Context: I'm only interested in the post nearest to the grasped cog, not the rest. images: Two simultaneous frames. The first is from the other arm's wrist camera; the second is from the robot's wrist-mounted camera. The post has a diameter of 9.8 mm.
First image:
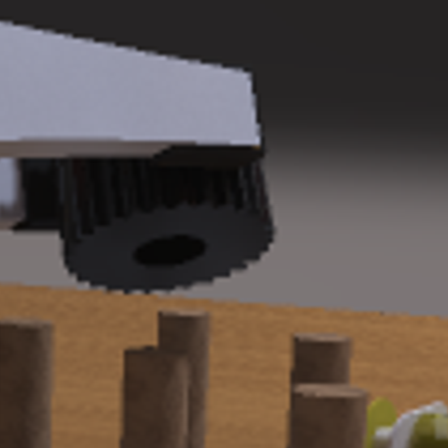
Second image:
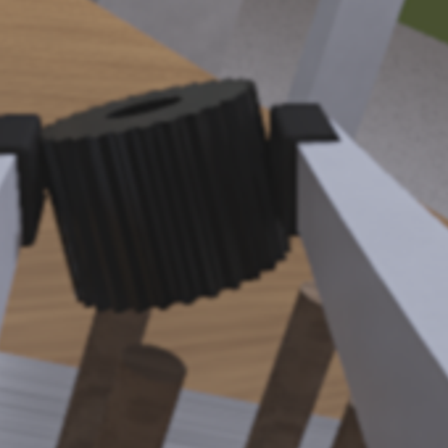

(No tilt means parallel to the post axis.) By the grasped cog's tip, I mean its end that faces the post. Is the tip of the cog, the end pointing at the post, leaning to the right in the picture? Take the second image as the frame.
Yes

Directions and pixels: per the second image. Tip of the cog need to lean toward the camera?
No

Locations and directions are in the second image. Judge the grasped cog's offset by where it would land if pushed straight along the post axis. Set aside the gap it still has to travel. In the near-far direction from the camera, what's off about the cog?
It's too far from the camera.

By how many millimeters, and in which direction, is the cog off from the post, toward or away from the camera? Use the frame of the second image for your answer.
1.6 mm away from the camera
